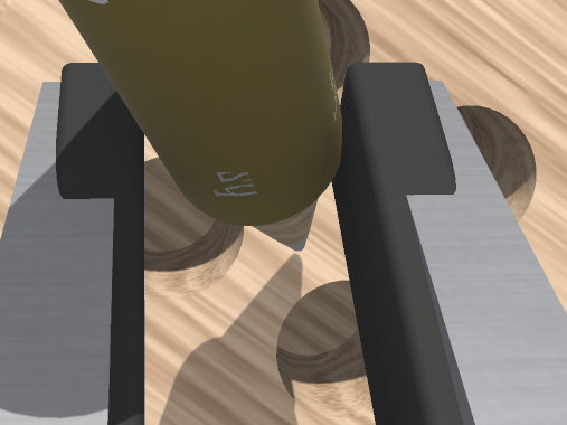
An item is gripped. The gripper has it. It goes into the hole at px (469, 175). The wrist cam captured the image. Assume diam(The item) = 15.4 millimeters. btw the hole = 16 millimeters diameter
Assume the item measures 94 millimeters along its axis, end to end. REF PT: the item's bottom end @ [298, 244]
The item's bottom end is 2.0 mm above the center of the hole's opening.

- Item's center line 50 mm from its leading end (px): [212, 35]
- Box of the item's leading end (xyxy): [291, 237, 304, 251]
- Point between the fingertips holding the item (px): [240, 117]
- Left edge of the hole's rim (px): [401, 176]
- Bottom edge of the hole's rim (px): [469, 244]
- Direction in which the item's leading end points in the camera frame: [0.17, 0.49, 0.85]
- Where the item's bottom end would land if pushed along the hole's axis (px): [295, 240]

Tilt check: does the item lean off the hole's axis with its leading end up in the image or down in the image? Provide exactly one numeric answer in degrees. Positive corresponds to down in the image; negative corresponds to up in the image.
+29

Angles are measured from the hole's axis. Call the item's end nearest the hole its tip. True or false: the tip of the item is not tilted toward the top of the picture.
True

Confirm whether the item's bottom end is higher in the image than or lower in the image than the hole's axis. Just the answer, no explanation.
Lower

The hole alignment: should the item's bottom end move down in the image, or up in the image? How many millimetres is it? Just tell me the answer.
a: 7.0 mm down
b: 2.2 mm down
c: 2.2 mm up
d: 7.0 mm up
d

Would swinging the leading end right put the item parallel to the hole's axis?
No

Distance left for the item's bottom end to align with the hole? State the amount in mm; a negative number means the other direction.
-20.2

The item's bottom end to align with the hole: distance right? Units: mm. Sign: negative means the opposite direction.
+20.2
